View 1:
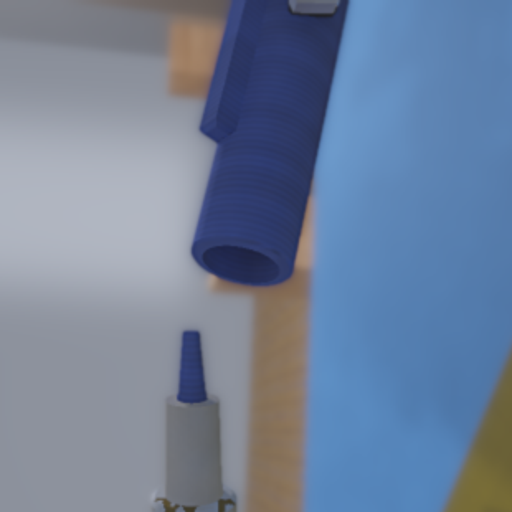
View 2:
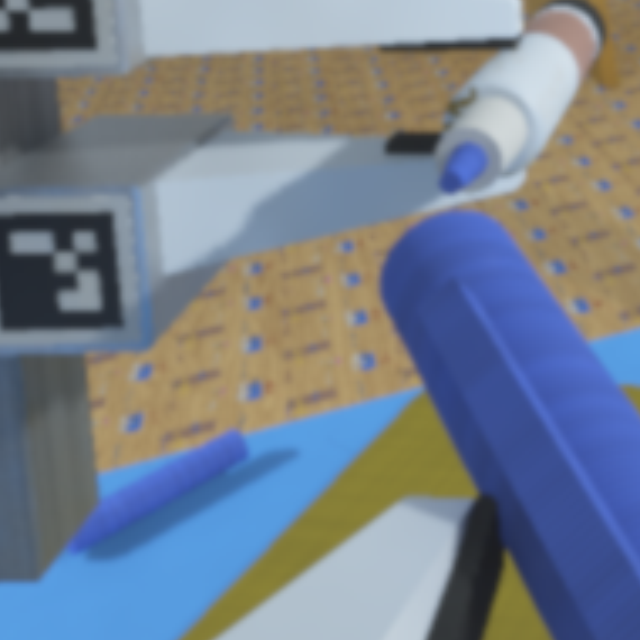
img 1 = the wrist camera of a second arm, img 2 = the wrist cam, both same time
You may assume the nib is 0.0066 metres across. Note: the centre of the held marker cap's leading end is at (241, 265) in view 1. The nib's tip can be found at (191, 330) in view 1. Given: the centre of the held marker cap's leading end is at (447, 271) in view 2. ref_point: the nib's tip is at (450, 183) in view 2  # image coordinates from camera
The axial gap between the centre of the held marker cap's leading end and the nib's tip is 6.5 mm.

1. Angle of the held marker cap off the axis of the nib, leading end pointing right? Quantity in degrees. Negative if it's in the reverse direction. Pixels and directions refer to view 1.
-13
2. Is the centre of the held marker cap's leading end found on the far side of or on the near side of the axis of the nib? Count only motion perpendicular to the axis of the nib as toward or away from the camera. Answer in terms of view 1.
Far side
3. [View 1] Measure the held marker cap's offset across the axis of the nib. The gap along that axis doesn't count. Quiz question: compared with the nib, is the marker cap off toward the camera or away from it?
Away from it
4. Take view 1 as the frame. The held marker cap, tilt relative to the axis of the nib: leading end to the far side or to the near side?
Near side
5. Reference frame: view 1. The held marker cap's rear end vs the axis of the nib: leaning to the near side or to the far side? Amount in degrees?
Far side, 29 deg
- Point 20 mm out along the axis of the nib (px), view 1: (187, 118)
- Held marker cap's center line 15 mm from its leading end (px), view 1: (270, 136)
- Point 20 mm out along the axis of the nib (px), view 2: (383, 268)
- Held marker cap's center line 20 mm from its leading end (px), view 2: (542, 426)
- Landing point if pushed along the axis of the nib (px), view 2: (464, 243)
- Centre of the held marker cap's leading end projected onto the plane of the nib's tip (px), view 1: (240, 329)
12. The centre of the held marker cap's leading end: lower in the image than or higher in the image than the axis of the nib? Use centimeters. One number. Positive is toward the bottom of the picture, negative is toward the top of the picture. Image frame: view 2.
0.51
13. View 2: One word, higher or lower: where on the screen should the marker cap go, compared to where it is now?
higher
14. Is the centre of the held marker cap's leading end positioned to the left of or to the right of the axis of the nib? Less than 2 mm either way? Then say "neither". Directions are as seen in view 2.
neither
